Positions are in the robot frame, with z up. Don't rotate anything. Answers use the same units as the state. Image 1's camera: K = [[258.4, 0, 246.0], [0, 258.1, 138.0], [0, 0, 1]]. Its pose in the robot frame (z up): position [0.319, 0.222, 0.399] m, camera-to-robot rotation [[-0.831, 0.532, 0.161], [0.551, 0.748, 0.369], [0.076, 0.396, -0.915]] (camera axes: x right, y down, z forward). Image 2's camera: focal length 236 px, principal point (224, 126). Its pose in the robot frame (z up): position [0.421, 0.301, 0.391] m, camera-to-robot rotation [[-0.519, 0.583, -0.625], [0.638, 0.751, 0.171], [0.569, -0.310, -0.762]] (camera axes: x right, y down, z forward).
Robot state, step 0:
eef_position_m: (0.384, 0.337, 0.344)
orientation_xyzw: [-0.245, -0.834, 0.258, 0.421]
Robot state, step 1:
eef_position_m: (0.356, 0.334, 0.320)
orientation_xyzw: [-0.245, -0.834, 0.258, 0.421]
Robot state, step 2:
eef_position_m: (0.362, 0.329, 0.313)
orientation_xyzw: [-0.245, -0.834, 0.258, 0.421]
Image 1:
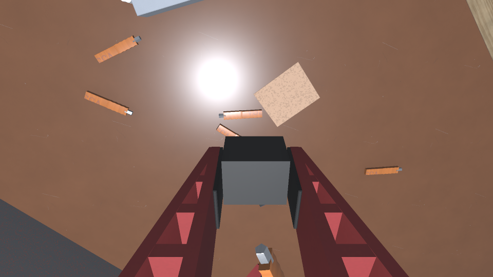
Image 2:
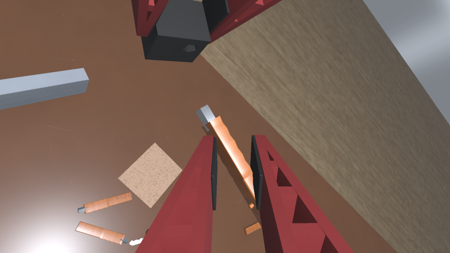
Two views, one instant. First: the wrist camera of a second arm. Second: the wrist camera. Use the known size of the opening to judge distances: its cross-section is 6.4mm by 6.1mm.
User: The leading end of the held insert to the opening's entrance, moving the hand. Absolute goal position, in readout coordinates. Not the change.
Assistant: (0.344, 0.306, 0.312)
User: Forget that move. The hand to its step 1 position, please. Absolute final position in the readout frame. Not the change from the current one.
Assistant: (0.356, 0.334, 0.320)
